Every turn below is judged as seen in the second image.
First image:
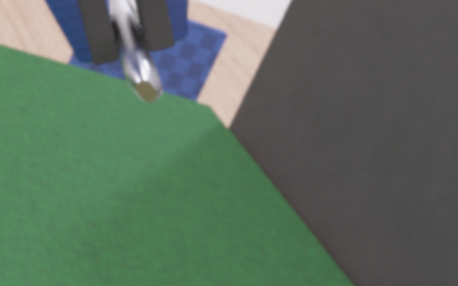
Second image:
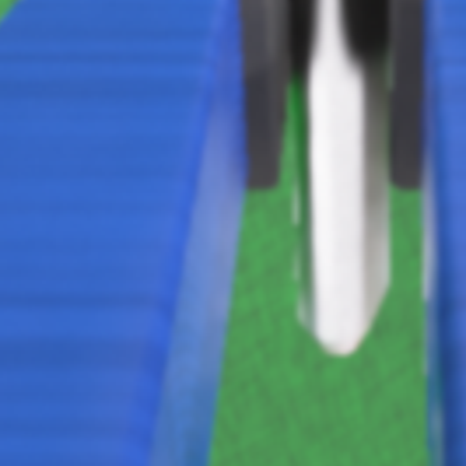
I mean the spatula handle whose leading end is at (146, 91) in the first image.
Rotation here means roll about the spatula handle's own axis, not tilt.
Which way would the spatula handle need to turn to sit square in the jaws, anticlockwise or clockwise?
Anticlockwise

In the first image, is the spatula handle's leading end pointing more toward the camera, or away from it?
Toward
